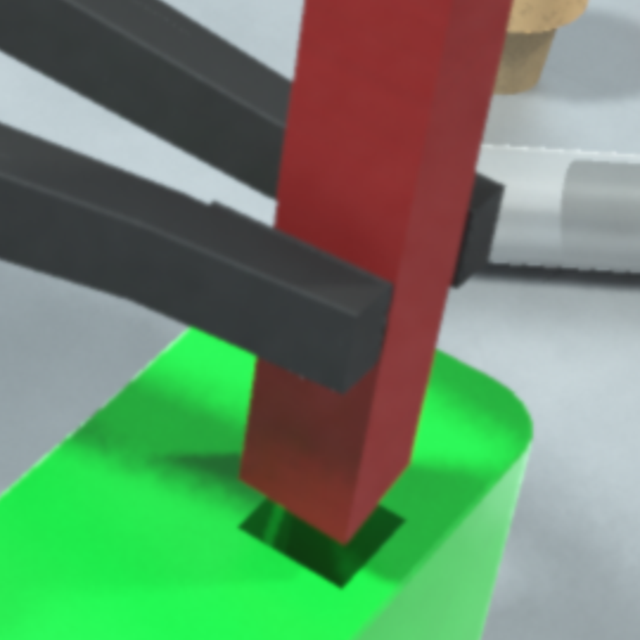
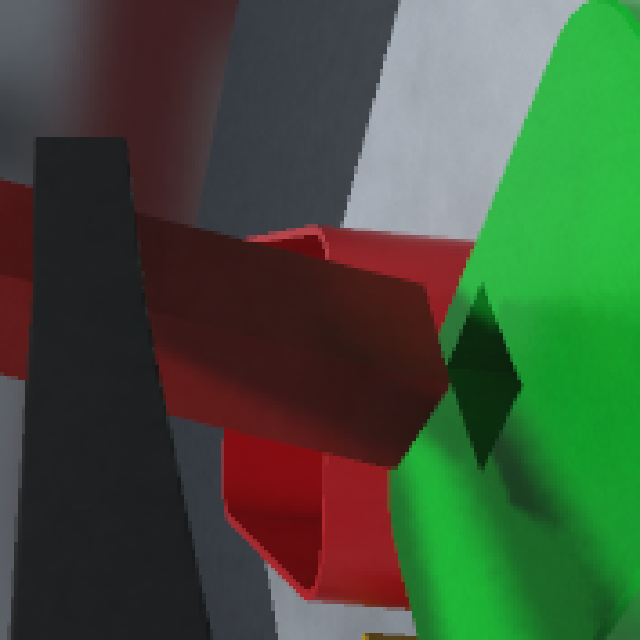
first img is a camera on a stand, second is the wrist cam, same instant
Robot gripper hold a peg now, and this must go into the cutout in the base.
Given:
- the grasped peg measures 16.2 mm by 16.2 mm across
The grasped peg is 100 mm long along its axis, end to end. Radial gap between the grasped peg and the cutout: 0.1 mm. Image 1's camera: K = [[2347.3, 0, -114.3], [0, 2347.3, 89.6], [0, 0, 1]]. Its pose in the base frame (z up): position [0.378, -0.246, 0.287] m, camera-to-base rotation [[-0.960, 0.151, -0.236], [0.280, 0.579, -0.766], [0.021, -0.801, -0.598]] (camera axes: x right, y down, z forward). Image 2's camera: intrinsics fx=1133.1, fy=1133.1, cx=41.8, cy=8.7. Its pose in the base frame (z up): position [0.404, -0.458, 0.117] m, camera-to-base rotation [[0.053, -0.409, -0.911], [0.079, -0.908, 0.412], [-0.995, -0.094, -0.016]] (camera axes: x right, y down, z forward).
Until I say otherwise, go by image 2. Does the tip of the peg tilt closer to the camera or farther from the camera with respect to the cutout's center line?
Farther
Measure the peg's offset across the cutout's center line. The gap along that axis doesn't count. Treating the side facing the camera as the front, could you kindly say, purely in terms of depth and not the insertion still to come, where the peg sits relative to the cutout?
In front of it
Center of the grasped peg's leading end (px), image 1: [324, 471]
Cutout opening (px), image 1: [321, 523]
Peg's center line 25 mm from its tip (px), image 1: [346, 352]
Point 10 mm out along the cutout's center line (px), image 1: [331, 470]
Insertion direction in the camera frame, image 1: [-0.02, 0.80, 0.60]
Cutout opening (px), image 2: [481, 376]
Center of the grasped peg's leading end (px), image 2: [410, 375]
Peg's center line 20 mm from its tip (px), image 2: [257, 338]
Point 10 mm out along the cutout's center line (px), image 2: [403, 369]
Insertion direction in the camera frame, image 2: [1.00, 0.09, 0.02]
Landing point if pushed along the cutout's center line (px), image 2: [483, 382]
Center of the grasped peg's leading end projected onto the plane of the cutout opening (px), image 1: [315, 520]
